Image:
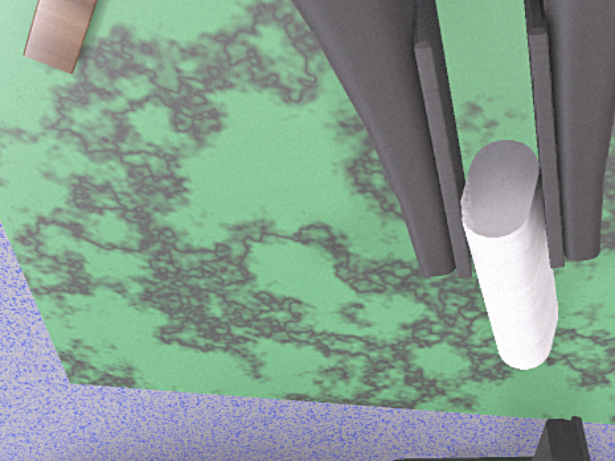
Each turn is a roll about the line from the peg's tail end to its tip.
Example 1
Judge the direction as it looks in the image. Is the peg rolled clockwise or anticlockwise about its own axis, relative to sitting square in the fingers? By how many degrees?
clockwise, 18°
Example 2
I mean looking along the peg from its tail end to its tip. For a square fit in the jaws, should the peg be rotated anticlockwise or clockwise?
anticlockwise
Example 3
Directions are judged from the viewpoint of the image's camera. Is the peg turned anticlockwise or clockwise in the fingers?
clockwise
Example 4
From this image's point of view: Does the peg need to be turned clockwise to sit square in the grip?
no
